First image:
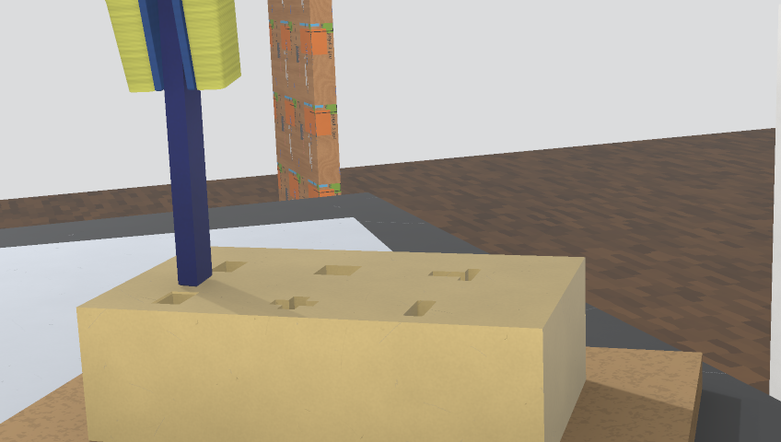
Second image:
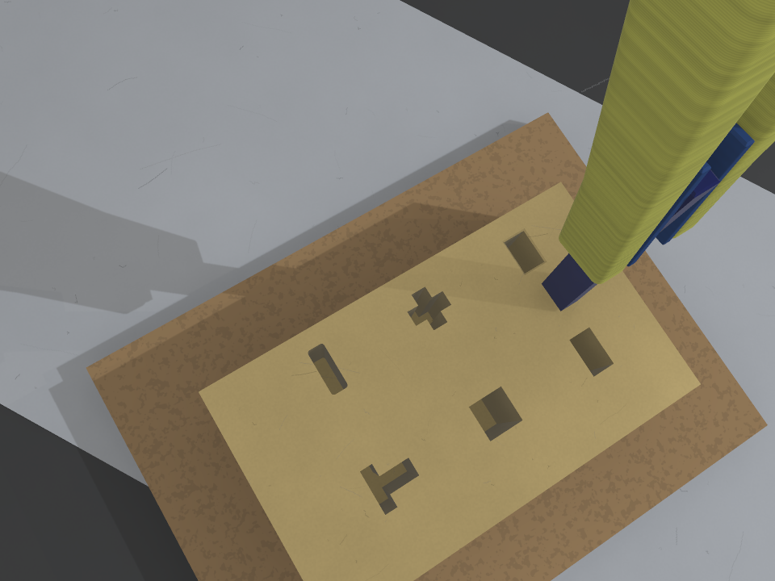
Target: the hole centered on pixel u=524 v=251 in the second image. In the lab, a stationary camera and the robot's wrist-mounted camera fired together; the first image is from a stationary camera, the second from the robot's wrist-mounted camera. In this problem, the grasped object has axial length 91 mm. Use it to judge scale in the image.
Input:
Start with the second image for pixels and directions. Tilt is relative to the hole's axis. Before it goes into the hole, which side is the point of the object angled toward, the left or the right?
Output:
It's angled toward the right.
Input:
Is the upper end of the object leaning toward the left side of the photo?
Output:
Yes
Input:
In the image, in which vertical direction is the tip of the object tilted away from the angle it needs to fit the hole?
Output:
Down
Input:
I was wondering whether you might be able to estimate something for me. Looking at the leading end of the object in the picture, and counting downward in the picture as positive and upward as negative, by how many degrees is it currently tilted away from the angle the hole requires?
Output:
+2°
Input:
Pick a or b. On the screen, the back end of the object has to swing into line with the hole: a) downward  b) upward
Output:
a
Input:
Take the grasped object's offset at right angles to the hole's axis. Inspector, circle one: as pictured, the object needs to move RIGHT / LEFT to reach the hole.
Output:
Left
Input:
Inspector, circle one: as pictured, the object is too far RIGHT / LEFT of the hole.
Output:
Right
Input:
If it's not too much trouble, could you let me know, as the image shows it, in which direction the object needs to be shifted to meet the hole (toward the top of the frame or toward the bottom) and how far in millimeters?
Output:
Toward the top of the frame, 13.5 mm
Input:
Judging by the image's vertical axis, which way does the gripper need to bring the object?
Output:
Up
